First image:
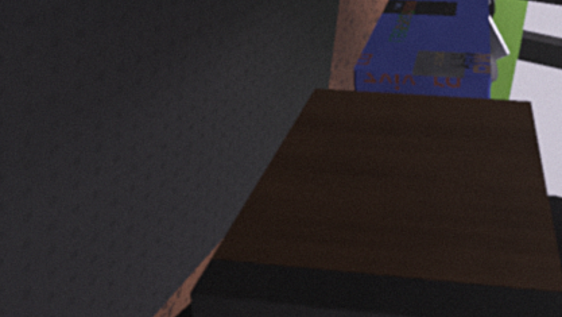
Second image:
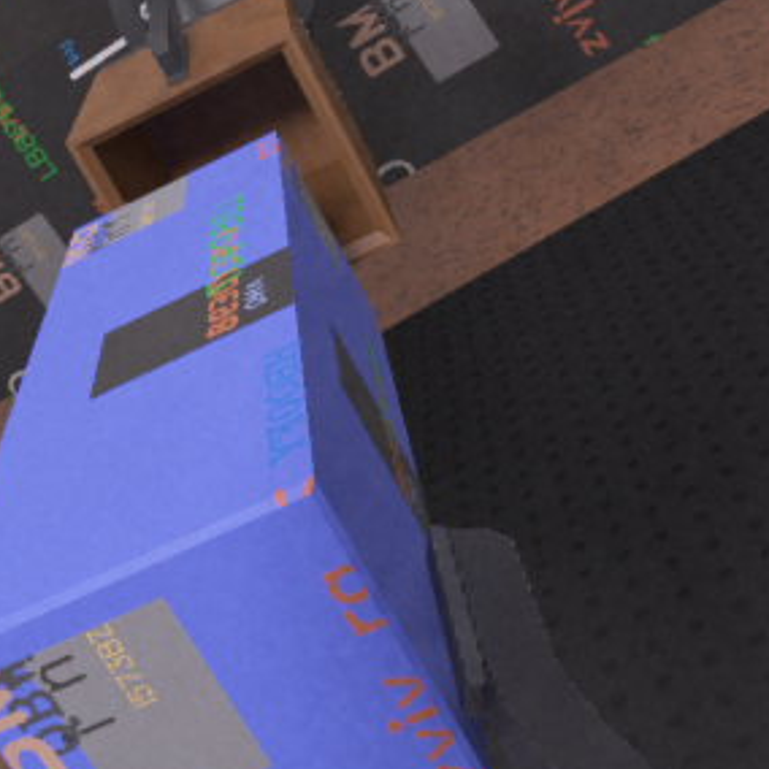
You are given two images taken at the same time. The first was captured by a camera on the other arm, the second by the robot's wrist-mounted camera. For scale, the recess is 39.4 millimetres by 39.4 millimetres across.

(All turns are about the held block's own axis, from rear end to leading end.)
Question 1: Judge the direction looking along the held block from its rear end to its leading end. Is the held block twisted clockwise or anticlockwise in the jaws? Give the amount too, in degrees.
Anticlockwise, 29 degrees
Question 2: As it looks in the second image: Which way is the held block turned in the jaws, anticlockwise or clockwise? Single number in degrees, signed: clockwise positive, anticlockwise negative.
-29
